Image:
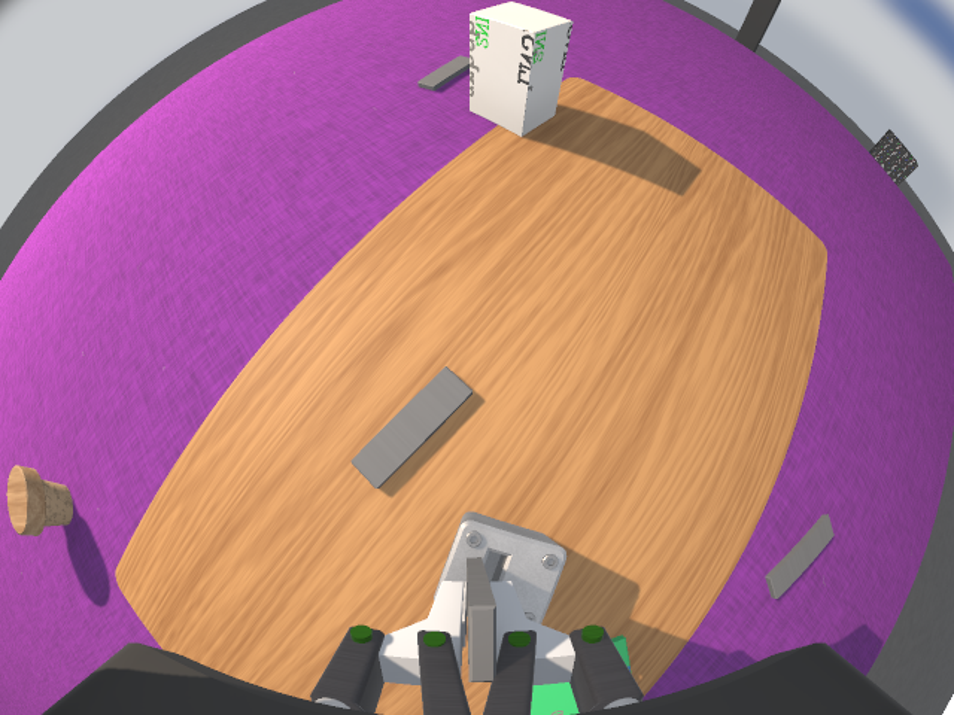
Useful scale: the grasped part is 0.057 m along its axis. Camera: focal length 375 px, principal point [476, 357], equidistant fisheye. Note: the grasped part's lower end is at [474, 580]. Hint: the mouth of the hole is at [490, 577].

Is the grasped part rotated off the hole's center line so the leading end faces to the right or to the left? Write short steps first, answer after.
Leading end at [474, 580]
50 mm back along its center line: [480, 633]
If it were straight, that would be at [475, 645]
The difference has a component of 7.0 px to the right
At about 5.25 px/mm, that's 7.0 / 5.25 = 1.3 mm
Its tail end leans asin(1.3 / 50) = 1° that way, so its leading end points to the left
=> Left
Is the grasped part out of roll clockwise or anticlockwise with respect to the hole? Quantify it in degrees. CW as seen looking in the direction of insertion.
19° anticlockwise
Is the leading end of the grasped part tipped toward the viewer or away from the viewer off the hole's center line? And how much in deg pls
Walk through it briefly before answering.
If it were straight, the grasped part would be seen about 16° from end-on
It's seen about 13° from end-on
Its tail end leans 16 - 13 = 3° toward the viewer, so its leading end points away from the viewer
=> 3° away
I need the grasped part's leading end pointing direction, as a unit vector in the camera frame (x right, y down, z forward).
[-0.03, 0.37, 0.93]
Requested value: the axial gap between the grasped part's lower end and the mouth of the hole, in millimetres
0.6
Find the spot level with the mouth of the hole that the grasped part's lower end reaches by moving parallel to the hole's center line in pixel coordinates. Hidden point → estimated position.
[474, 580]
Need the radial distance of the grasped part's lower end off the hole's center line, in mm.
5.1
